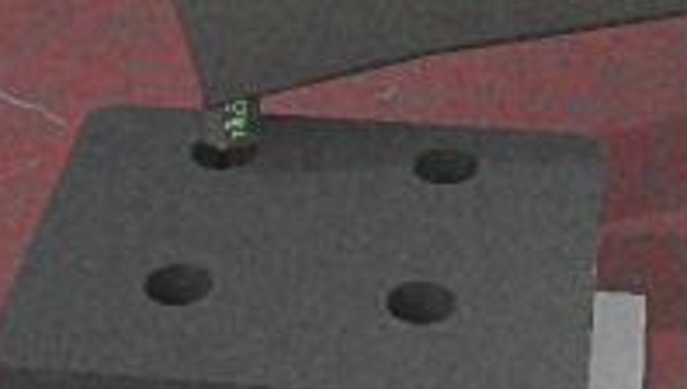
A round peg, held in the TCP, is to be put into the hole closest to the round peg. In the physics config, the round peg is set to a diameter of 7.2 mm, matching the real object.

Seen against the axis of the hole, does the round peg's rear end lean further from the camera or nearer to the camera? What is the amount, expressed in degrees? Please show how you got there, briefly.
If it were straight, the round peg would be seen about 57° from end-on
It's seen about 69° from end-on
Its rear end leans 69 - 57 = 12° further from the camera, so its leading end points nearer to the camera
=> 12° further
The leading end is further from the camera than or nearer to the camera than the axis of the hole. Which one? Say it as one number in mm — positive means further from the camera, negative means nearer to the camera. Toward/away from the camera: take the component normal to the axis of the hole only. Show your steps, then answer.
Leading end at (229, 140), hole at (222, 151)
Gap along the axis ≈ 0.7 mm
Pushed straight in, it lands at (229, 145)
Its miss has a component of 5.5 px further from the camera
Scale that way ≈ 4.42 px/mm
Offset = 5.5 / 4.42 = 1.2 mm
=> 1.2
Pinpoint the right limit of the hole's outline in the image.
(255, 150)
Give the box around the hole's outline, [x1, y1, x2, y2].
[190, 134, 255, 169]
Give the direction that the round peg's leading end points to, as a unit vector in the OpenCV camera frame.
[-0.06, 0.93, 0.36]
